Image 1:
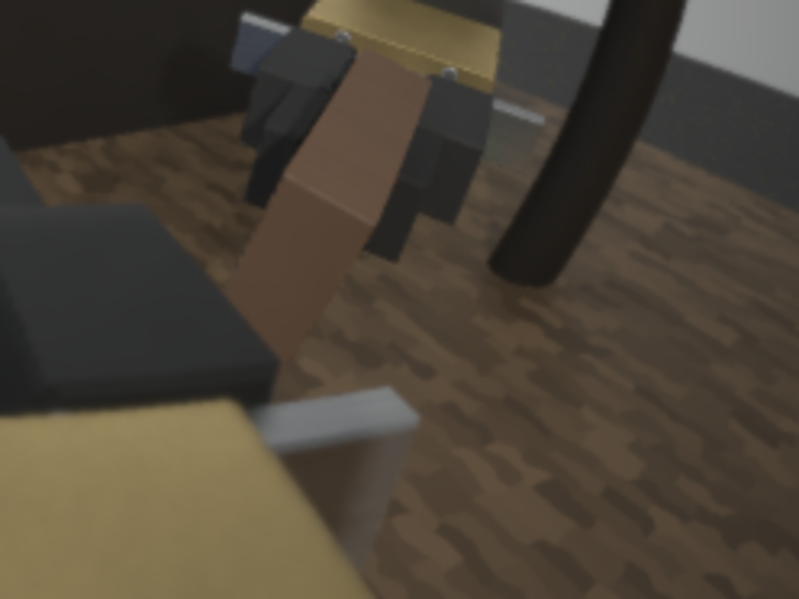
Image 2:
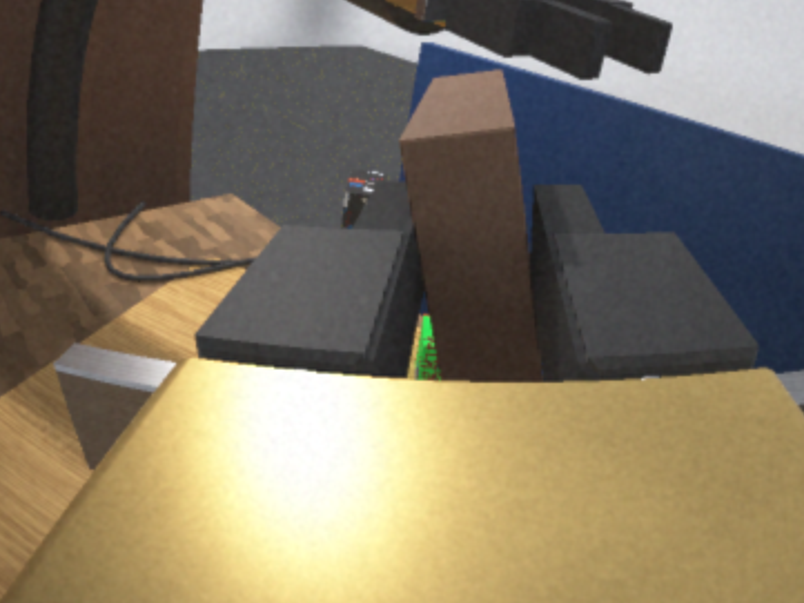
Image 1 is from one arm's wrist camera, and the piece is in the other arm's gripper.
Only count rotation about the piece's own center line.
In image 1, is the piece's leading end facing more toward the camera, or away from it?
Toward
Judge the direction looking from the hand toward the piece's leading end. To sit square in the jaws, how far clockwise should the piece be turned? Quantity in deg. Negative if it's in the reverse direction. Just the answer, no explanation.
8
